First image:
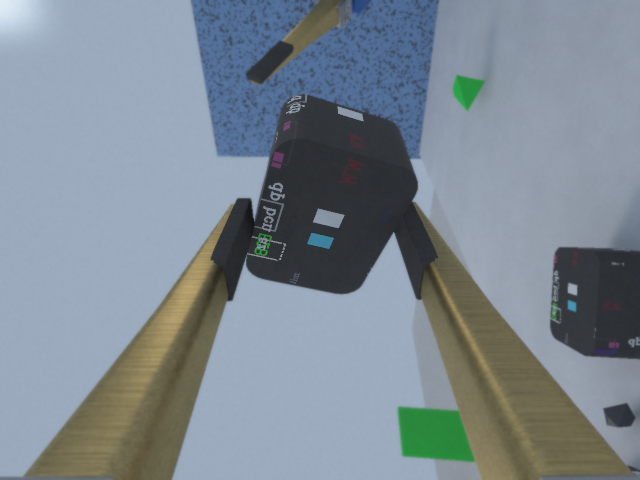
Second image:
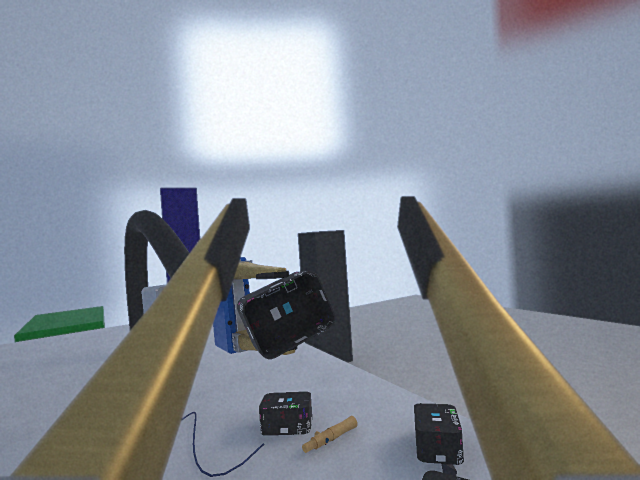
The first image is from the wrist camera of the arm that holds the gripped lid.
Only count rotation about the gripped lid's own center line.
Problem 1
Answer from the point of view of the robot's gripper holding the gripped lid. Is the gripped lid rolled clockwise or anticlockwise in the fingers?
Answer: clockwise
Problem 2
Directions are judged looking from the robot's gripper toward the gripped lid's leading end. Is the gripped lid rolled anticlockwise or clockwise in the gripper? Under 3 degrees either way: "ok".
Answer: clockwise
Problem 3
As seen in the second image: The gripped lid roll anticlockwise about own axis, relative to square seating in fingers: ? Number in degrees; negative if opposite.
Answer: 18
